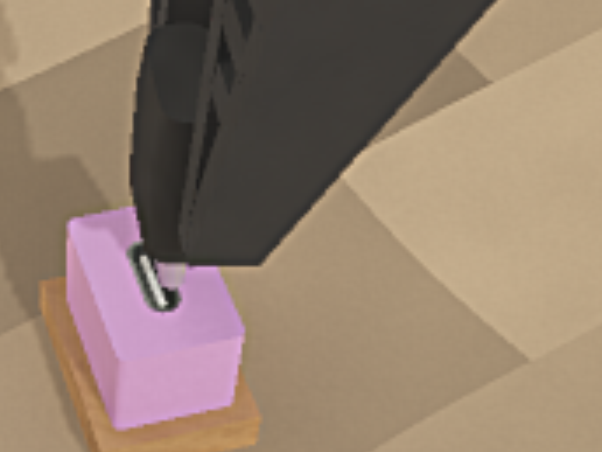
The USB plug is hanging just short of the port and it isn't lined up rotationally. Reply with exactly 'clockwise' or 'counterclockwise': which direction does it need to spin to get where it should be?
counterclockwise
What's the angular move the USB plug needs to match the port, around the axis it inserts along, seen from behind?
8 degrees counterclockwise
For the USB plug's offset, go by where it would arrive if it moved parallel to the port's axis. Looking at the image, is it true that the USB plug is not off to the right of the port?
No
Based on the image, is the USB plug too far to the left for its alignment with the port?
No
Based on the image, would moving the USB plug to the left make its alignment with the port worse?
No
